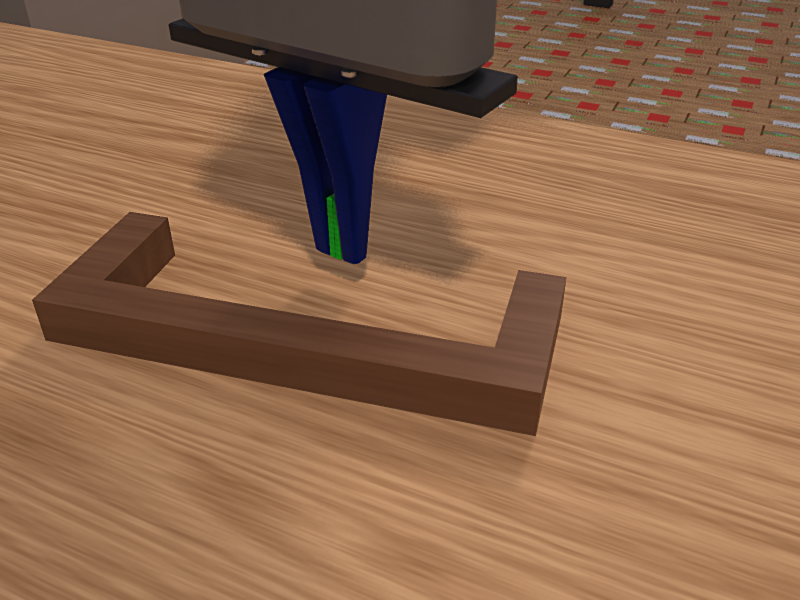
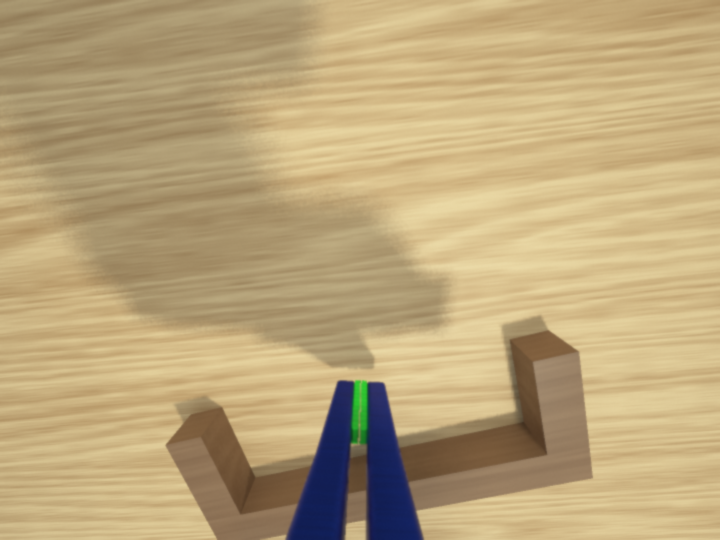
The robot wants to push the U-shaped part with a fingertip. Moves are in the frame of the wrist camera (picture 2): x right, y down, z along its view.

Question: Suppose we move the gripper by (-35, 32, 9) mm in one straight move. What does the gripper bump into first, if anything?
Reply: Nothing

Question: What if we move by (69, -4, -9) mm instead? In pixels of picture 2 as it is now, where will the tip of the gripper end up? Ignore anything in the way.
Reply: (549, 386)

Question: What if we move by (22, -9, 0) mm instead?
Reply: (414, 363)
